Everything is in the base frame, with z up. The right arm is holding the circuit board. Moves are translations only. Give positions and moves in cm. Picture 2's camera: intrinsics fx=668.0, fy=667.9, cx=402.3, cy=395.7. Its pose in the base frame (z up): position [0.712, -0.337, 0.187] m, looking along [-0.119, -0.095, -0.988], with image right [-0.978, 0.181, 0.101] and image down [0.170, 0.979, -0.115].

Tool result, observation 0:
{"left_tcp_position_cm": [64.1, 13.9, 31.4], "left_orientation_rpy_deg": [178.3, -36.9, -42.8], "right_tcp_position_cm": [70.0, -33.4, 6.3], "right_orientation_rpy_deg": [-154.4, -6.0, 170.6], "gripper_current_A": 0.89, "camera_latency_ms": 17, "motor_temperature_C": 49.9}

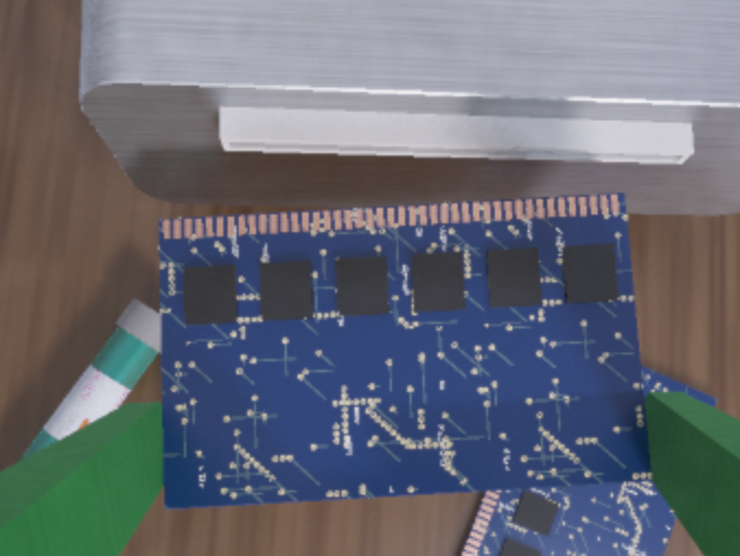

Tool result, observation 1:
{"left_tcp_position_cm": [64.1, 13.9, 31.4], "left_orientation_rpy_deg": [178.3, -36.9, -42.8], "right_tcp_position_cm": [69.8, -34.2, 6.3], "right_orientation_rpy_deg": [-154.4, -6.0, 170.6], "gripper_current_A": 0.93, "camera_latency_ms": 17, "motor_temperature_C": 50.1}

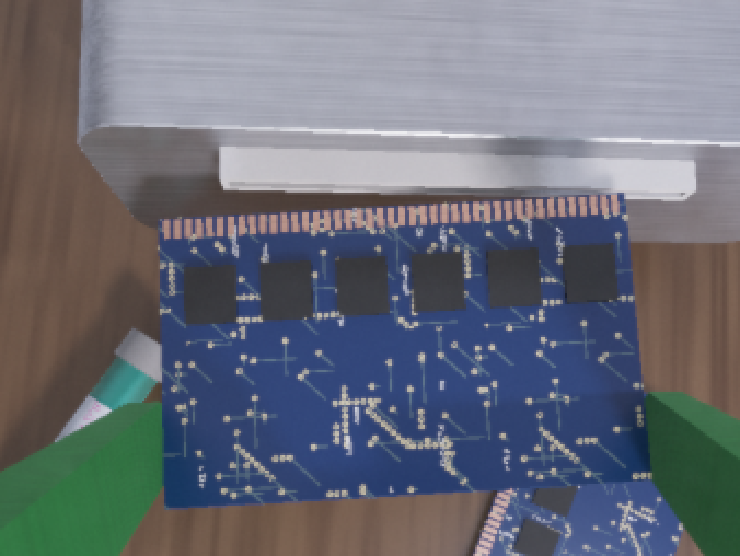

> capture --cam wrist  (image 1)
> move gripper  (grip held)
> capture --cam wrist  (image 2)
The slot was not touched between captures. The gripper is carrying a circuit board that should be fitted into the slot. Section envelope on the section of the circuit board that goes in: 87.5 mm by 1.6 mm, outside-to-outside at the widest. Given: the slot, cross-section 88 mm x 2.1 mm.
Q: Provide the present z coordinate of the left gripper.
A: 31.4 cm
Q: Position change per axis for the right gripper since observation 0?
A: [-0.2, -0.8, 0.0]
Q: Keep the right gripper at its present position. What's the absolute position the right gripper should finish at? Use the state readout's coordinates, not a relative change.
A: [69.8, -34.2, 6.3]
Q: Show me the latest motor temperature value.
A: 50.1 C
